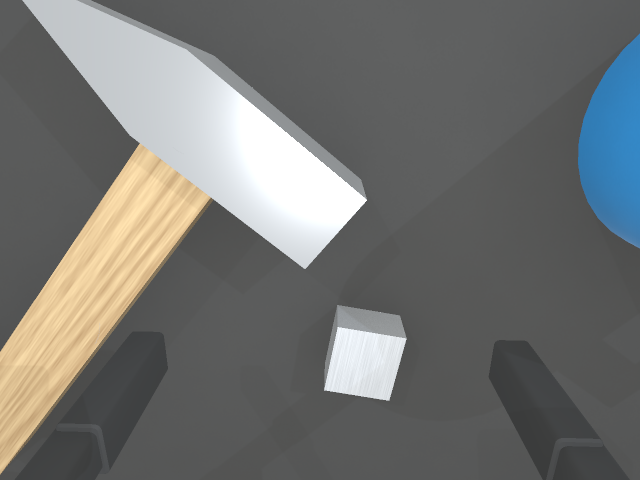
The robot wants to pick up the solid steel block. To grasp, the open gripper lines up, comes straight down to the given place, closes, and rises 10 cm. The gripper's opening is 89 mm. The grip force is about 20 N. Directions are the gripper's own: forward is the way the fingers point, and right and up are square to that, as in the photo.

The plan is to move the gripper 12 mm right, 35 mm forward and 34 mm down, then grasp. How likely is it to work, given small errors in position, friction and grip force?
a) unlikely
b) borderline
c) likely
b

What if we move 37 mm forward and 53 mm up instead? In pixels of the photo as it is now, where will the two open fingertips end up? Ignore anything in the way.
(190, 139) and (474, 143)

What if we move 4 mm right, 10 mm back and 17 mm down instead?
(174, 425) and (509, 435)

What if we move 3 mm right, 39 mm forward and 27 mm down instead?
(217, 353) and (452, 359)

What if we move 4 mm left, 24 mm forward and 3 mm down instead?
(182, 317) and (452, 323)
